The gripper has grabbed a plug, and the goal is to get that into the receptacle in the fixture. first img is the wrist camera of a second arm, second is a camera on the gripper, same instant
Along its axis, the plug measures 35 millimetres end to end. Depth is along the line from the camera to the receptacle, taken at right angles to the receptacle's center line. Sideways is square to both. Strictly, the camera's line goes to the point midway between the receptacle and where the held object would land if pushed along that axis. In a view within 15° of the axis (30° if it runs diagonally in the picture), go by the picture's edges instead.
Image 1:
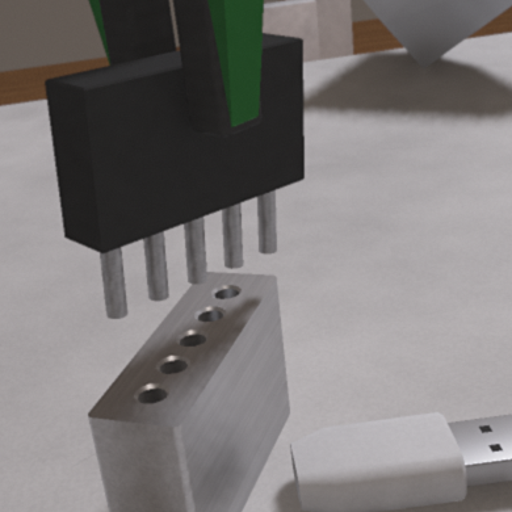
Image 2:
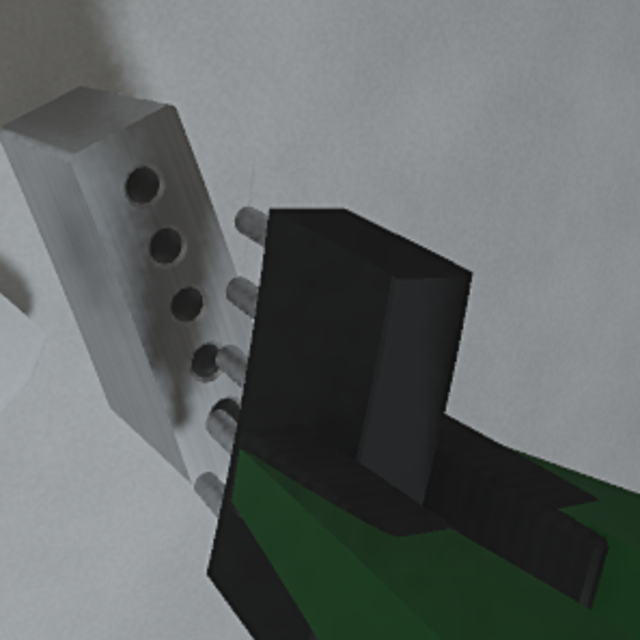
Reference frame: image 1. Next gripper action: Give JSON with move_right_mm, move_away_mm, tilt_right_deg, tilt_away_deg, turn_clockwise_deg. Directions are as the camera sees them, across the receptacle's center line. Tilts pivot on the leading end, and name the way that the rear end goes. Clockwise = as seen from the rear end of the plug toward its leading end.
{"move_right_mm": -2.2, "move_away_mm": -3.7, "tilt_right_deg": -4, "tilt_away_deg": -1, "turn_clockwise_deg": -27}
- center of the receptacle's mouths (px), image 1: (192, 338)
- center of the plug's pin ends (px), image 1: (197, 280)
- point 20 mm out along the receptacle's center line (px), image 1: (174, 222)
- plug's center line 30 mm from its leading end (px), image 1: (185, 92)
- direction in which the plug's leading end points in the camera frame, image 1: [0.04, 0.90, 0.42]
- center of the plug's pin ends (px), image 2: (228, 357)
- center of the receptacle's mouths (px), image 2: (189, 305)
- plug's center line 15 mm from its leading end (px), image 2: (288, 409)
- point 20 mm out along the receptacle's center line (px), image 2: (270, 354)
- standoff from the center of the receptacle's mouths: 8.2 mm
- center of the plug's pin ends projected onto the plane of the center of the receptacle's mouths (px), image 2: (197, 337)
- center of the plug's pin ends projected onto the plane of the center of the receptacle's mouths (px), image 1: (204, 325)
